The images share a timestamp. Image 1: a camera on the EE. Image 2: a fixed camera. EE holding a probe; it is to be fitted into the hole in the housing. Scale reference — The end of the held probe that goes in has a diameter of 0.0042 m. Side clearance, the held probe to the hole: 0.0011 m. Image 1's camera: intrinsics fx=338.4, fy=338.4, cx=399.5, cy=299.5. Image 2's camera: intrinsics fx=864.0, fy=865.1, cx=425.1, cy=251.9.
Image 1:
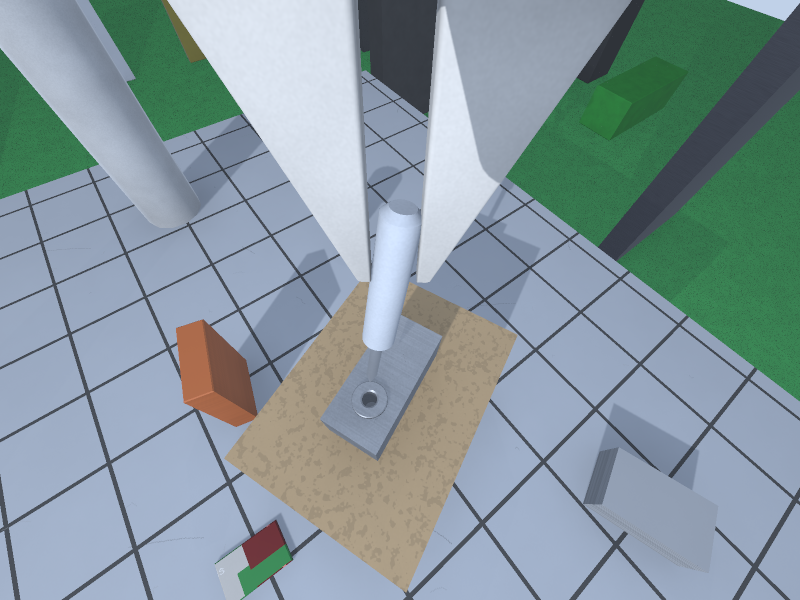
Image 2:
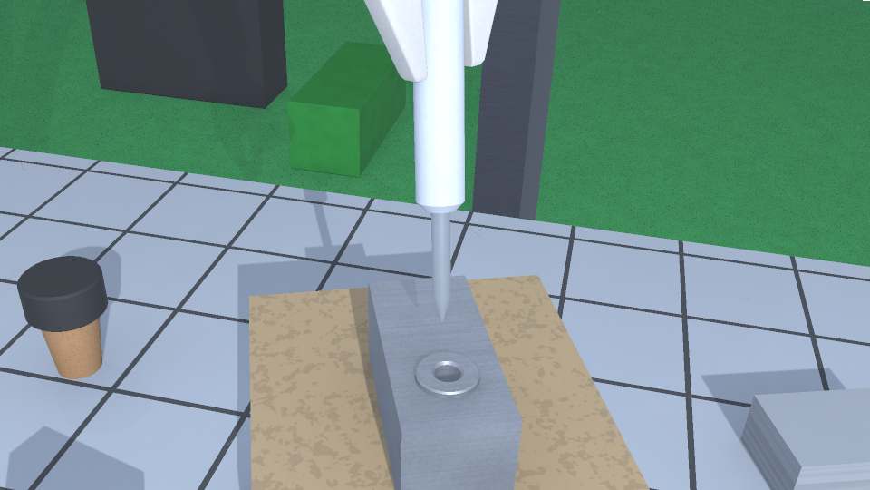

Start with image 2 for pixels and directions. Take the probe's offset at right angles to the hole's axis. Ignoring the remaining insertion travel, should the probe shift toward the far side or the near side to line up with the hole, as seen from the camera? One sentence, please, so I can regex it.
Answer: It should shift toward the near side.
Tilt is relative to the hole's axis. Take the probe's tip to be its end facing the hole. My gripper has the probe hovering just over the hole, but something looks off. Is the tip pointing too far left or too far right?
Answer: Too far right.
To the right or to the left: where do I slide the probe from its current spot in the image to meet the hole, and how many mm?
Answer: To the right, 2.0 mm
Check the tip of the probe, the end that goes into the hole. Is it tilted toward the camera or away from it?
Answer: Toward the camera
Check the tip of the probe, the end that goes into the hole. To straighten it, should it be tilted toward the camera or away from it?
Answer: Away from it
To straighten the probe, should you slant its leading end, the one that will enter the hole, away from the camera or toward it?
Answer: away
